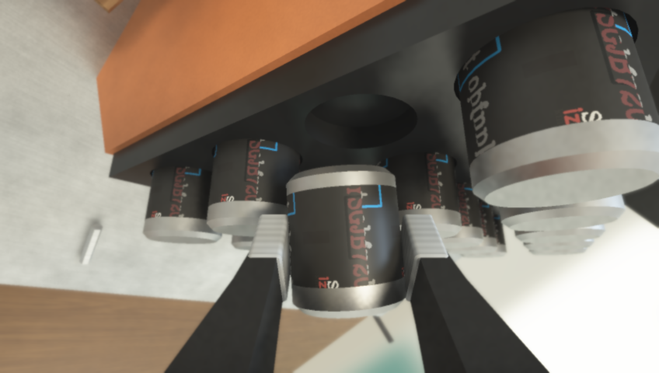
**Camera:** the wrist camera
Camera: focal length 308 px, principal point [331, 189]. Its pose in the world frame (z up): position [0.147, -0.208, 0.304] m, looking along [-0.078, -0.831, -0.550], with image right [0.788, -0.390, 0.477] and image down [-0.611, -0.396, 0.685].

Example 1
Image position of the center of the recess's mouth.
[360, 126]
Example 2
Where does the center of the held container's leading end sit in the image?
[339, 175]
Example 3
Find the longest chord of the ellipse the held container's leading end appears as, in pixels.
93
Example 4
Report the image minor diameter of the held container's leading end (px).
17
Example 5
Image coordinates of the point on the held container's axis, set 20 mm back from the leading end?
[345, 247]
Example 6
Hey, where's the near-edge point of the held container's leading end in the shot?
[338, 165]
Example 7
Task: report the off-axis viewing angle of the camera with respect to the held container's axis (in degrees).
79.7
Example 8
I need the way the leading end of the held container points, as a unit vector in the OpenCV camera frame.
[-0.07, -0.99, 0.14]
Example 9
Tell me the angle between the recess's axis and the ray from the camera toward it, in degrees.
62.1
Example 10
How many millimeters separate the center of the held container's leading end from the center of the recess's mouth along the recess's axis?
14.4 mm
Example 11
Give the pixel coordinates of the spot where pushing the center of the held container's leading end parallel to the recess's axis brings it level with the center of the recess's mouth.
[339, 128]
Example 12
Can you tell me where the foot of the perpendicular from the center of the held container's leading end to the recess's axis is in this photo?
[361, 173]
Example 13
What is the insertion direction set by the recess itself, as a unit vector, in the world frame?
[0.56, 0.14, -0.81]
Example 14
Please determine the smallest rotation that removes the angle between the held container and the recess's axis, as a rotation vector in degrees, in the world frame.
[-8, 0, -5]
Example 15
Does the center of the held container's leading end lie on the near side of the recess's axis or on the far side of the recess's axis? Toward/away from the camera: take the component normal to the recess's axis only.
Far side
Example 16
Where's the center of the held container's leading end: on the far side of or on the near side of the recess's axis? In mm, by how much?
1.2 mm to the far side
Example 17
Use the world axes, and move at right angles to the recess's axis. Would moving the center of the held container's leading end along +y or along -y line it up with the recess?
-y
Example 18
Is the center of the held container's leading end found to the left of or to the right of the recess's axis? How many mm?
6.0 mm left
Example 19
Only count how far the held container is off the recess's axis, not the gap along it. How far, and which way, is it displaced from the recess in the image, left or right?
6.0 mm left
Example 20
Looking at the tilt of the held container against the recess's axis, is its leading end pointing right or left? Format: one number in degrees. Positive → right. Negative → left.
-3.4
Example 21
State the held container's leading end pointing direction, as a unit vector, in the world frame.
[0.54, 0.31, -0.79]
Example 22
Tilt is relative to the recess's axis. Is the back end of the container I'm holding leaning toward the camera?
No.
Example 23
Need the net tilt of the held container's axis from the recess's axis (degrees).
9.5
